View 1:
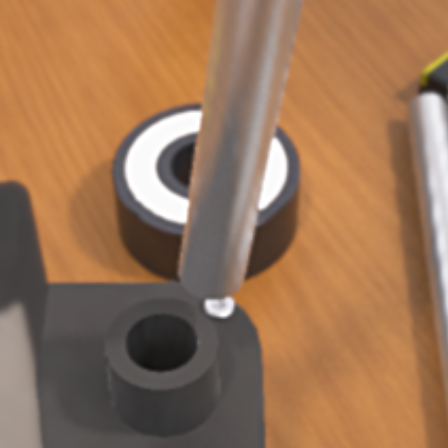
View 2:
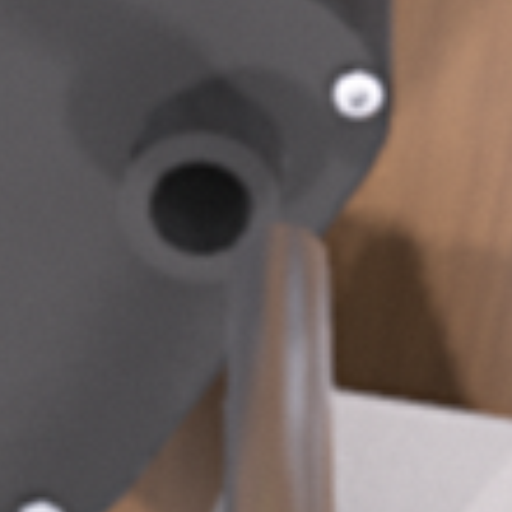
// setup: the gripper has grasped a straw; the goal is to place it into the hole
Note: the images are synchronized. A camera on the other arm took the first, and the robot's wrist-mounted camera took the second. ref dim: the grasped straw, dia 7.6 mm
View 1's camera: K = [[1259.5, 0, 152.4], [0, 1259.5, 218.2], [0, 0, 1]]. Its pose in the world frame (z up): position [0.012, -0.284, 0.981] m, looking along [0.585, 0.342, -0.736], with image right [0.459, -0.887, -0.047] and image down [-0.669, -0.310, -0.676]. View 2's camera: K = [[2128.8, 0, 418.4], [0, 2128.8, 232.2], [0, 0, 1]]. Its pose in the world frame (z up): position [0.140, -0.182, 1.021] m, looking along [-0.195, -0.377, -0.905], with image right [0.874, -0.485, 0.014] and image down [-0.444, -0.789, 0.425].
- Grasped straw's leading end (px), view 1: [211, 273]
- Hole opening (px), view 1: [161, 342]
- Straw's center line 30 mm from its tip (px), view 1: [242, 95]
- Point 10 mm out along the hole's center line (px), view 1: [157, 289]
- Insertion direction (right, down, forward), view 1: [0.05, 0.68, 0.74]
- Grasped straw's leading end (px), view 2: [278, 262]
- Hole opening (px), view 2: [200, 208]
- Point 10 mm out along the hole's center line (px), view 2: [190, 261]
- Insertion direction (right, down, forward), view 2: [-0.01, -0.42, 0.91]
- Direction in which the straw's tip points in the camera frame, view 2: [-0.06, -0.54, 0.84]
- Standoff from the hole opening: 8.7 mm
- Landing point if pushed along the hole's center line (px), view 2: [283, 216]
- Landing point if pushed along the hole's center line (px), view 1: [212, 319]
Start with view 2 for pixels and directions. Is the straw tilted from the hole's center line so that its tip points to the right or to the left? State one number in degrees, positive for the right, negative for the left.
-4
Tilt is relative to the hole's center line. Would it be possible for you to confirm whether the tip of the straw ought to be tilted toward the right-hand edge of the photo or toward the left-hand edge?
It ought to be tilted toward the right-hand edge.
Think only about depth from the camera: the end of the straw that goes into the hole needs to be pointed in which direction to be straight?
Away from the camera
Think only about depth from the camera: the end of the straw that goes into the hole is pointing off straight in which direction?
Toward the camera
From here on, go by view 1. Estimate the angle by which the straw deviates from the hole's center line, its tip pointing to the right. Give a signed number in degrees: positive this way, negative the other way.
-6
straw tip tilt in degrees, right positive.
-6
